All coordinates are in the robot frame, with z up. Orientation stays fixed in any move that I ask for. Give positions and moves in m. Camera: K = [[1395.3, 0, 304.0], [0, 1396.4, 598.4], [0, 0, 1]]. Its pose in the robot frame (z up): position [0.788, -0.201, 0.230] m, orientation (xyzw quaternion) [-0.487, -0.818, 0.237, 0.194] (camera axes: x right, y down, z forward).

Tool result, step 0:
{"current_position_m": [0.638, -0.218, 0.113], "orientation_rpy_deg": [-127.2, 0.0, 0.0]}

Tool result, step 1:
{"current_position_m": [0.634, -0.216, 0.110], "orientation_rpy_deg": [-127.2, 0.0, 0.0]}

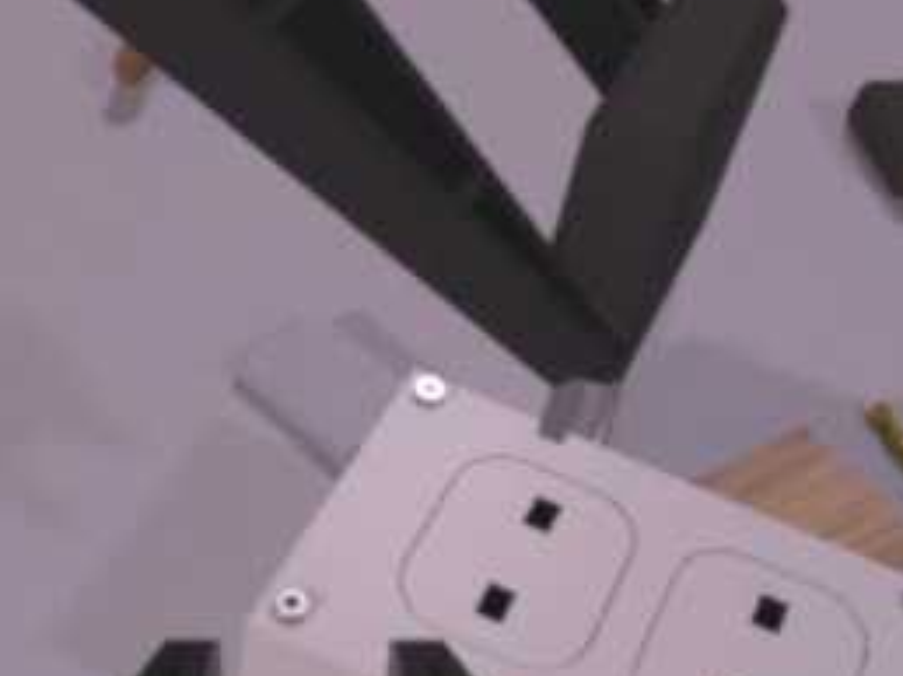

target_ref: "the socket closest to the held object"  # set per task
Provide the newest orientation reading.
[-127.2, 0.0, 0.0]

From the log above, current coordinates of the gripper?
[0.634, -0.216, 0.110]

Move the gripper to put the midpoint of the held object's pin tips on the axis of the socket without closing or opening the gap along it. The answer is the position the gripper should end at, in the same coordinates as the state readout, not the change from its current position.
[0.634, -0.216, 0.110]

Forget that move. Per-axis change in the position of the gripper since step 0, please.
[-0.004, 0.002, -0.003]
